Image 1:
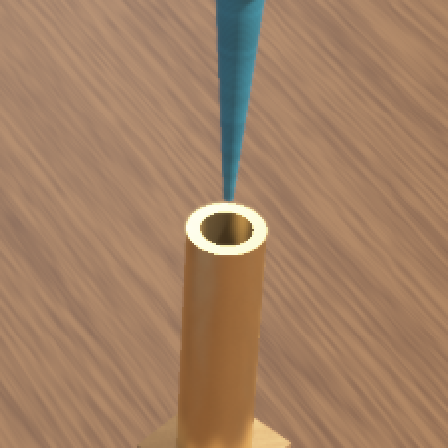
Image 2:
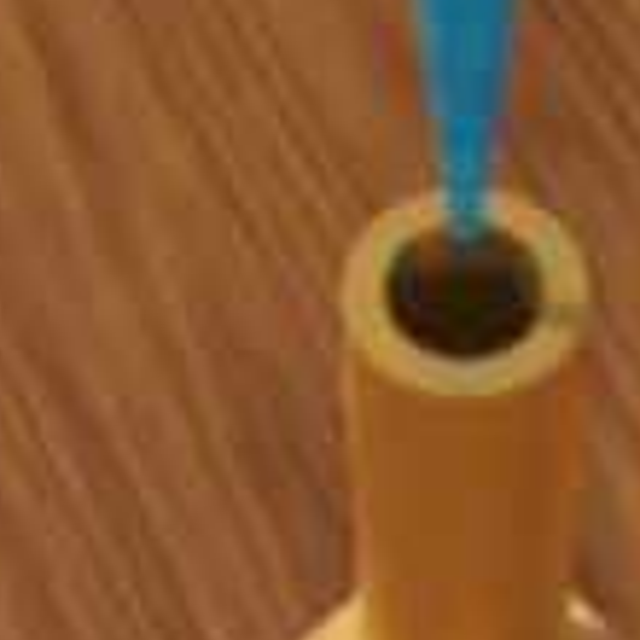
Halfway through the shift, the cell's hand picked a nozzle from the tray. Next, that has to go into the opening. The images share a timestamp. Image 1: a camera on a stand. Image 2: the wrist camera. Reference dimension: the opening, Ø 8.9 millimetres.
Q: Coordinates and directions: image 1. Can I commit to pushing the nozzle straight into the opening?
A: Yes. It's lined up and straight, so push it straight in.
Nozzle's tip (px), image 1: [228, 198]
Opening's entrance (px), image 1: [226, 228]
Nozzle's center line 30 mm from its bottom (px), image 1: [237, 49]
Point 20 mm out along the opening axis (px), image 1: [232, 132]
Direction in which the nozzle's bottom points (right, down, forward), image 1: [-0.05, 0.84, 0.54]
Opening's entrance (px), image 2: [465, 290]
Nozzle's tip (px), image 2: [464, 225]
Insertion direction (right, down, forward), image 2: [0.00, 0.52, 0.86]
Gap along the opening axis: 6.4 mm
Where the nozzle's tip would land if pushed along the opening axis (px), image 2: [464, 290]
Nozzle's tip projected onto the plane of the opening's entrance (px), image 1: [226, 228]
